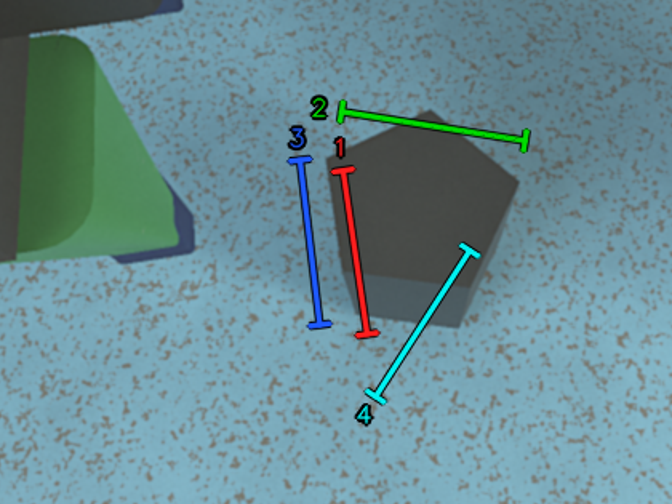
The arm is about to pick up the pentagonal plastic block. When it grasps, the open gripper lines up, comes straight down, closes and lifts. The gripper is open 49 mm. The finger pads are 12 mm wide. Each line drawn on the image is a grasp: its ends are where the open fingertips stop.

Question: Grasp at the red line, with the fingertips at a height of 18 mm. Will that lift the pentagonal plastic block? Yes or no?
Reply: Yes
